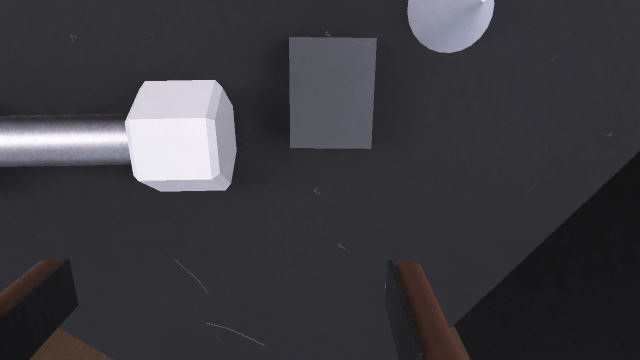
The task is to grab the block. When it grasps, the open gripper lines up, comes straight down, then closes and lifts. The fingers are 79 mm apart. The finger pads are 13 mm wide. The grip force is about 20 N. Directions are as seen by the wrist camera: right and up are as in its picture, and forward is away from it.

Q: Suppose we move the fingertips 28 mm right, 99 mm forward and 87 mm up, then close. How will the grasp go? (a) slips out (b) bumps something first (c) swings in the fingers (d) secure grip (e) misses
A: d

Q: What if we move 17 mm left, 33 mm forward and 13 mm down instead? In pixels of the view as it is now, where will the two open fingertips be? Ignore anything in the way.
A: (80, 298) and (319, 299)

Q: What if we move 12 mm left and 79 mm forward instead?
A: (150, 238) and (330, 239)

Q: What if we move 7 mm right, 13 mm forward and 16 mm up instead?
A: (125, 216) and (404, 217)

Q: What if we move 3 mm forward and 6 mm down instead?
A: (81, 303) and (383, 304)

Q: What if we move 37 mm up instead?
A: (74, 134) and (386, 136)

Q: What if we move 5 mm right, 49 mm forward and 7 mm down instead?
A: (165, 269) and (380, 270)

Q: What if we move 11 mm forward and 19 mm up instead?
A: (98, 205) and (379, 206)
